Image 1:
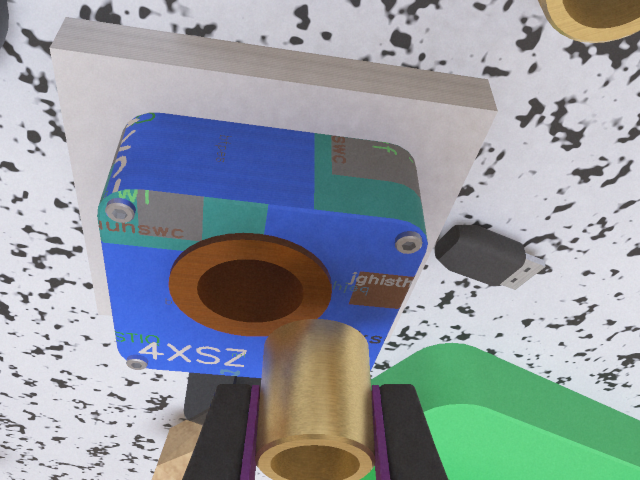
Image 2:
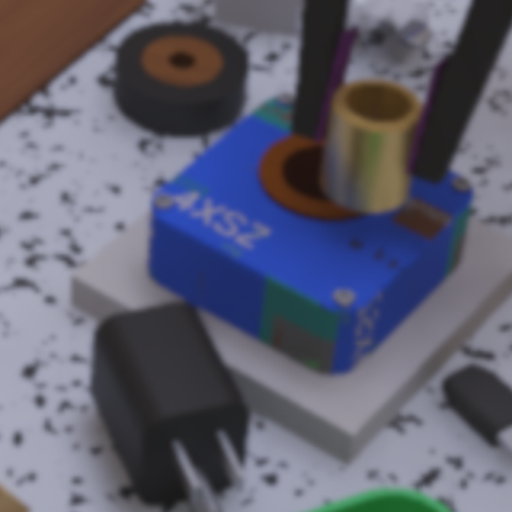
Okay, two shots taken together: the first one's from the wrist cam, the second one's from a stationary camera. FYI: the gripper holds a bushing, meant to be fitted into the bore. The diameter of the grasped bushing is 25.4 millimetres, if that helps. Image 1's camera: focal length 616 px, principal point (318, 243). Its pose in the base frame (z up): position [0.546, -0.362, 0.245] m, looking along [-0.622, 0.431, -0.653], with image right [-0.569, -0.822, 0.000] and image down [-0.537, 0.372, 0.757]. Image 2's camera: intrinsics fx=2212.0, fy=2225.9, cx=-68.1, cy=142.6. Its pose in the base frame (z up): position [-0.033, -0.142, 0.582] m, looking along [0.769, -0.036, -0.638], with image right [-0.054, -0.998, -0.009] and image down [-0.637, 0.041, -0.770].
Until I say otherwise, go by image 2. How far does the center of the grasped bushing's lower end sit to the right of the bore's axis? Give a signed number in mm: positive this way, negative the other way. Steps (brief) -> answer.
Leading end at (364, 184), bore at (324, 173)
Gap along the axis ≈ 9.9 mm
Pushed straight in, it lands at (361, 210)
Its miss has a component of 41.3 px to the right
Scale that way ≈ 3.48 px/mm
Offset = 41.3 / 3.48 = 11.9 mm
Final answer: 11.9
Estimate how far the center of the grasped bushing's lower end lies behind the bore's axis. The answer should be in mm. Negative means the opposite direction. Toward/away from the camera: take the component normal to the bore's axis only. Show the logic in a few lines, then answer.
Image 2: leading end at (364, 184), bore at (324, 173)
Image 1: leading end at (316, 350), bore at (250, 293)
Let g be the gap along the axis, d the offset away from image 2's camera, and s the offset to the right in image 2
s ≈ 11.9 mm
In image 2 it looks -1.6 mm out along the axis: 0.77 g + 0.64 d - 0.01 s = -1.6
In image 1 it looks 12.5 mm out along the axis: 0.81 g - 0.53 d - 0.26 s = 12.5
Solving: g = 9.9 mm, d = -14.3 mm
Final answer: -14.3
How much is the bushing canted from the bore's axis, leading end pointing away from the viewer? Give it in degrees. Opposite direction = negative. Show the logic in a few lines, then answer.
Leading end at (364, 184)
20 mm back along its center line: (374, 127)
If it were straight, that would be at (373, 130)
The difference has a component of 2.2 px away from the viewer
At about 2.23 px/mm, that's 2.2 / 2.23 = 1.0 mm
Its rear end leans asin(1.0 / 20) = 3° that way, so its leading end points toward the viewer
Final answer: -3
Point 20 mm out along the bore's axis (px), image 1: (244, 366)
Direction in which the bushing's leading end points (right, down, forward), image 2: [-0.01, 0.80, 0.60]
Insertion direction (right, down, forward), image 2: [0.01, 0.77, 0.64]
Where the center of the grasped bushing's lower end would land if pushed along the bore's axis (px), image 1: (316, 316)
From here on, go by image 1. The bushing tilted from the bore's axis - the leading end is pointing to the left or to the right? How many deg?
1 deg right
